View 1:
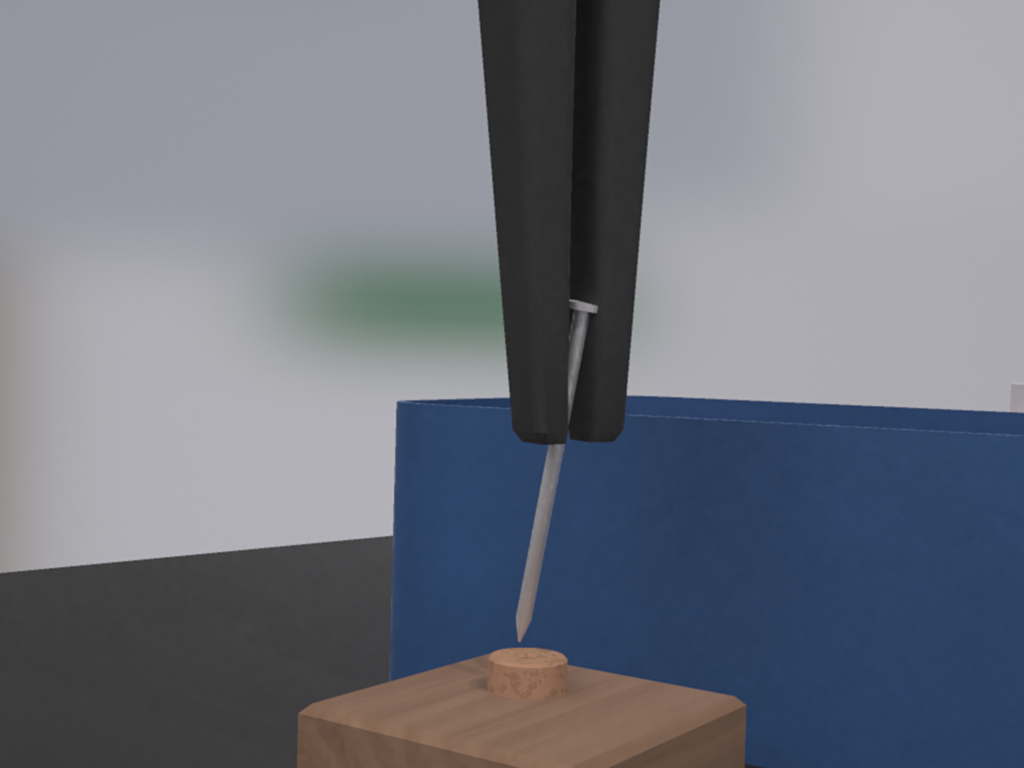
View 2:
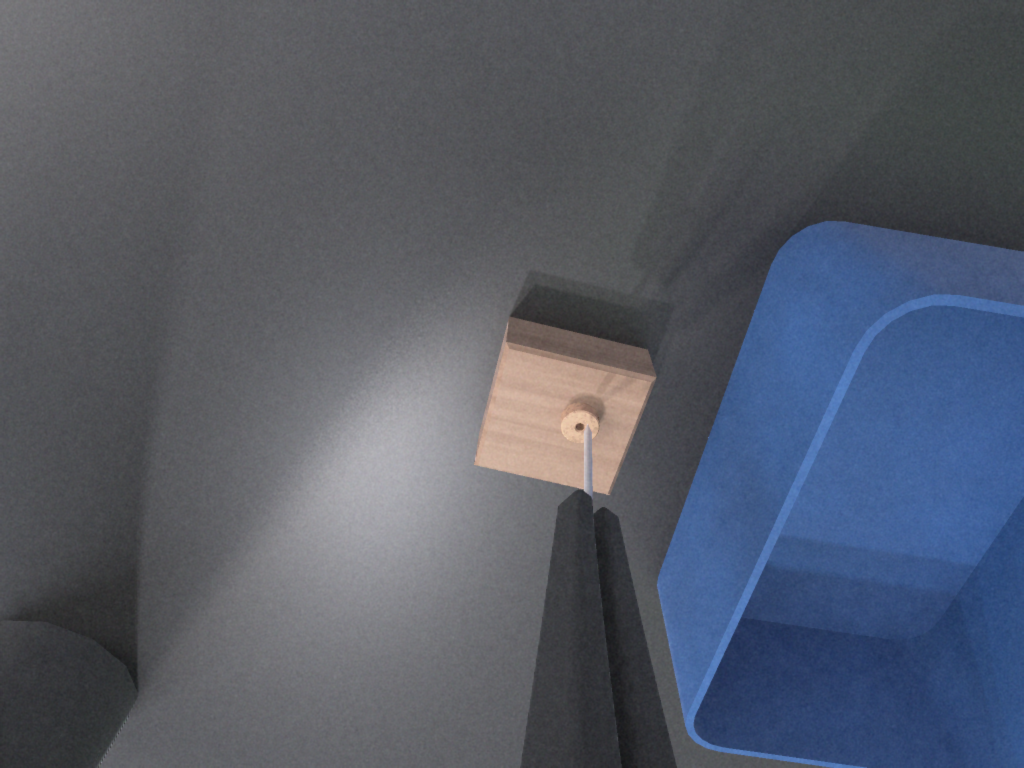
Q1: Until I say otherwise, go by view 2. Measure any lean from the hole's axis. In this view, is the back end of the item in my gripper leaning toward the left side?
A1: Yes
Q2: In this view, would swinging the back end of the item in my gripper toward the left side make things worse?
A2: Yes
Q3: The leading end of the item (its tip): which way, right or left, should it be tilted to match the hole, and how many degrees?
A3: Left, 4°
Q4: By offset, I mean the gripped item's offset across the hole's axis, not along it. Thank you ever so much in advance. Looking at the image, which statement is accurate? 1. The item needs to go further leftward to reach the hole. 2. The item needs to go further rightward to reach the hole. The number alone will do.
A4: 1
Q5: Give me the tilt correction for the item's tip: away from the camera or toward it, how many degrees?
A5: Away from the camera, 10°
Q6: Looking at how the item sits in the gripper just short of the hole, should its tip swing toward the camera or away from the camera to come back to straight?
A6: Its tip should swing 10° away from the camera.
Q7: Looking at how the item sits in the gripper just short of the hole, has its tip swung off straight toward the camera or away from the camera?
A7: Its tip has swung 10° toward the camera.
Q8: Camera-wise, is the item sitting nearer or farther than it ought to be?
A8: nearer
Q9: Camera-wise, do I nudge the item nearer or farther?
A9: farther
